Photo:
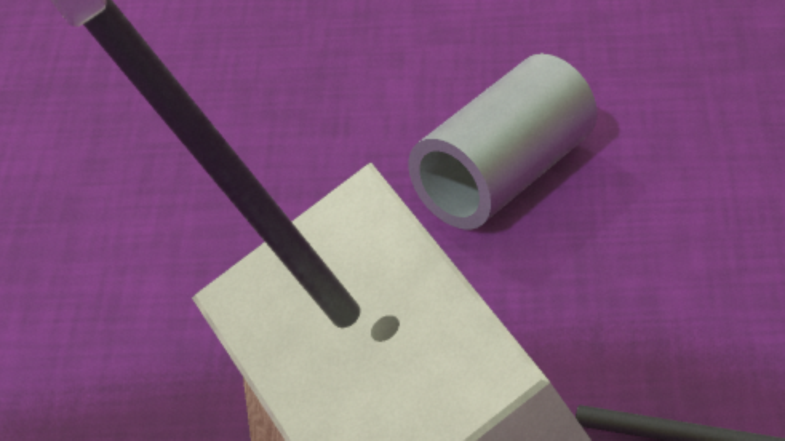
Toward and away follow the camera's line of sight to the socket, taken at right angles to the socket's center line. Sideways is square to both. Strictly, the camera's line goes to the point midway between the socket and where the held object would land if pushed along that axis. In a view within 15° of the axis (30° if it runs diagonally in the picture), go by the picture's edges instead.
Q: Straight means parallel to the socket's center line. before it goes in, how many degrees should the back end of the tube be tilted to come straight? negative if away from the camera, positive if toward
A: -9°
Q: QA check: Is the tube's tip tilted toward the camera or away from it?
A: The tip is tilted 9° away from the camera.
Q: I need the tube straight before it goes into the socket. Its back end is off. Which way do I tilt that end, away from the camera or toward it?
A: Away from the camera.
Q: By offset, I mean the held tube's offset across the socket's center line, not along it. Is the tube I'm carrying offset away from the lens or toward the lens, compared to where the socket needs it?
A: It's offset toward the lens.
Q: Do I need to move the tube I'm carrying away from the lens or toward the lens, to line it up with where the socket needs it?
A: I need to move it away from the lens.
